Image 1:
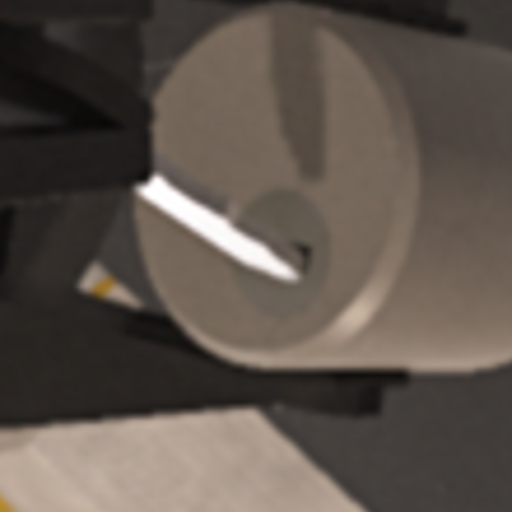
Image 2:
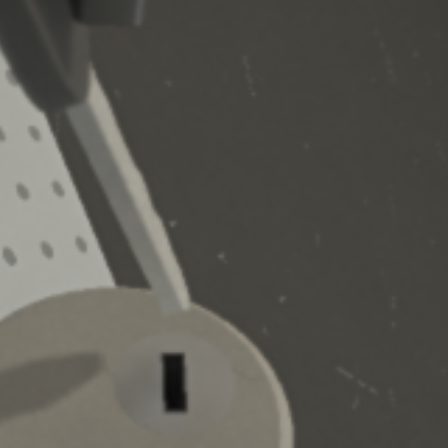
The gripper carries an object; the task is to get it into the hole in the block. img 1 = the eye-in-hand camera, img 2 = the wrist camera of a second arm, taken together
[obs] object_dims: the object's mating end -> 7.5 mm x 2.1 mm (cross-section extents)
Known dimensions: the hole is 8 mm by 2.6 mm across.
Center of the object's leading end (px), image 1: (293, 267)
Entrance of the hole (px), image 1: (280, 253)
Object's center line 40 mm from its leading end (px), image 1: (43, 97)
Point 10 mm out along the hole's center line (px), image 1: (216, 248)
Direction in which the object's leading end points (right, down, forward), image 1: [0.64, 0.44, 0.63]
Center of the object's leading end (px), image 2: (179, 302)
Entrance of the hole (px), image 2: (174, 382)
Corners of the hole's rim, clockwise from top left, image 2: (161, 352), (184, 352), (187, 412), (163, 412)
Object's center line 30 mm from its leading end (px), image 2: (81, 87)
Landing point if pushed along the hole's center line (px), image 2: (176, 334)
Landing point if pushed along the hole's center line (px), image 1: (328, 270)

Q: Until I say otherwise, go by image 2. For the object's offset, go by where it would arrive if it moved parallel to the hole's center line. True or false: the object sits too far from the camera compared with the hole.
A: True

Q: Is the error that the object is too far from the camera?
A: Yes

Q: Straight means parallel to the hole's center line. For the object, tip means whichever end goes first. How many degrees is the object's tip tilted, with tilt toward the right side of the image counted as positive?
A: 19°

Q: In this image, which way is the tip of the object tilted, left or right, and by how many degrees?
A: Right, 19 degrees

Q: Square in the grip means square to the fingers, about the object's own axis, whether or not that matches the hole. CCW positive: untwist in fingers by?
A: +5°

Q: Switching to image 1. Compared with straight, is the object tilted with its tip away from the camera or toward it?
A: It's tilted with its tip away from the camera.

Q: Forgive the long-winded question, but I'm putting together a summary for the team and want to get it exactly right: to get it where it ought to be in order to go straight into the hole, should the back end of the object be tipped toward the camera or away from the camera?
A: Away
